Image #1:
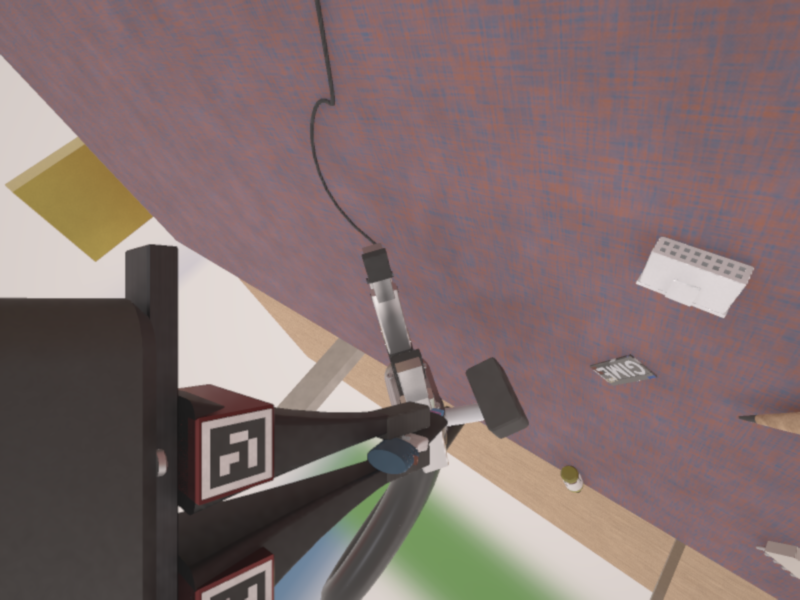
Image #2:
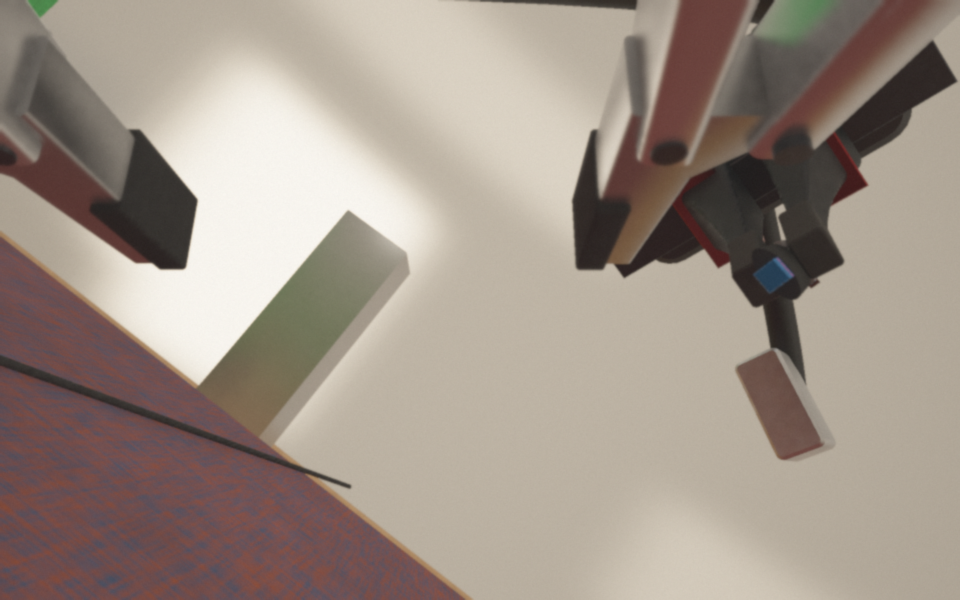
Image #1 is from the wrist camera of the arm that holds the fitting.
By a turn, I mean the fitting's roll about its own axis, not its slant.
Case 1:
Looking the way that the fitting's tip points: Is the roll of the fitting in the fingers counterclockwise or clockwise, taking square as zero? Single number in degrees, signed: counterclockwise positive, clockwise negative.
-9

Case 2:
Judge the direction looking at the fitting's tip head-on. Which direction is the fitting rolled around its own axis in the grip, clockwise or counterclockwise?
Counterclockwise

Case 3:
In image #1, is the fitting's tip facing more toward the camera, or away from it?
Away

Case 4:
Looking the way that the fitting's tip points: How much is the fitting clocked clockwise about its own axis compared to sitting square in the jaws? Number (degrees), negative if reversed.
+9

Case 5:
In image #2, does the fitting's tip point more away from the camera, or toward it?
Toward

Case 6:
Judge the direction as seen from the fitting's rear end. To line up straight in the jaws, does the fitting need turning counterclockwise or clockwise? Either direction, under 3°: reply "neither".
Counterclockwise
